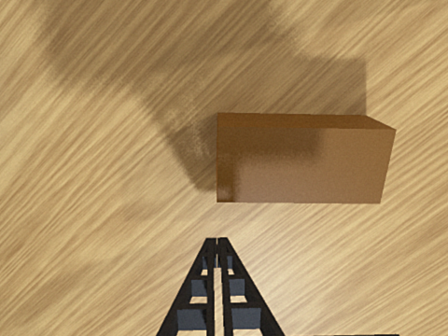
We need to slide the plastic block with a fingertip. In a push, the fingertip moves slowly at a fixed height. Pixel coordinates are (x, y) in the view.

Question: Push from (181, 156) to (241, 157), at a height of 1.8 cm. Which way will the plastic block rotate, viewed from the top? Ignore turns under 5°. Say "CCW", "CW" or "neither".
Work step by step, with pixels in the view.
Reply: In the view, it goes mostly right.
The center of mass is at (295, 156).
The push's line passes through the center of mass.
Pushing right, through the center of mass, slides it with almost no turn.
Answer: neither
